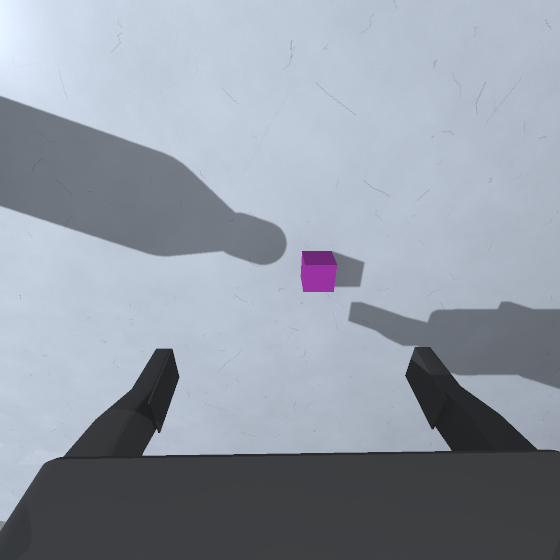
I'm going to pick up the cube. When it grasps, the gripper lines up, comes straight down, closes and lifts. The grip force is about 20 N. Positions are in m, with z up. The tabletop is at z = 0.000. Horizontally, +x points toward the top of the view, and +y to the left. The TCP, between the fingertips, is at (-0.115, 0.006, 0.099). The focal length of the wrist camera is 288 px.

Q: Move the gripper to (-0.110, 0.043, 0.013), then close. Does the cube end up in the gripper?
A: No.

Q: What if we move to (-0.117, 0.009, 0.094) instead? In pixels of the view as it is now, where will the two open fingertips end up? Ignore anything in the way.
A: (175, 358) and (399, 357)

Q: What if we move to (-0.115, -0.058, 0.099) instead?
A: (314, 361) and (542, 359)
